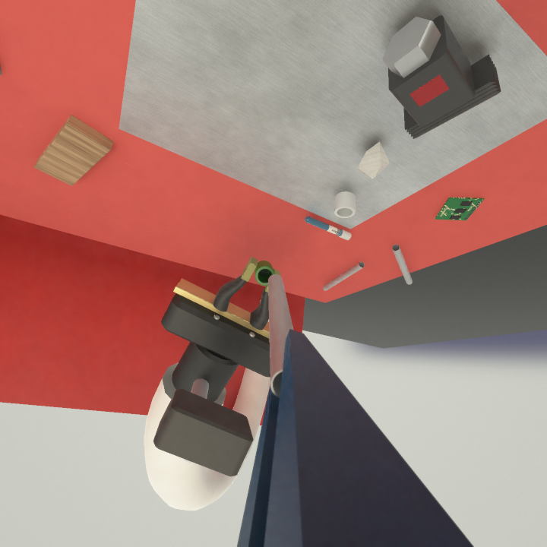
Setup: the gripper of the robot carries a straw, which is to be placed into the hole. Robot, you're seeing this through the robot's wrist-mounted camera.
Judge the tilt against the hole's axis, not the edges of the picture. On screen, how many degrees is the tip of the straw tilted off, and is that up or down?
2°, up

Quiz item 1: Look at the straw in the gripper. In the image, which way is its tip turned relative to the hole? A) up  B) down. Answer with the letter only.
A

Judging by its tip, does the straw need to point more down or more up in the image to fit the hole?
down

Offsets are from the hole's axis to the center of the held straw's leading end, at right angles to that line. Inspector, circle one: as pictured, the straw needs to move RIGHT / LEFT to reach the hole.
Left

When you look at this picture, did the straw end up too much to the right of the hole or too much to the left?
right

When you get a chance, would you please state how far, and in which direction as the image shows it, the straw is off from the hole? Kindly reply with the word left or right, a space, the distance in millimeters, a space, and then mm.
right 7 mm

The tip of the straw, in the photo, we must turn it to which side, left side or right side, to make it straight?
left
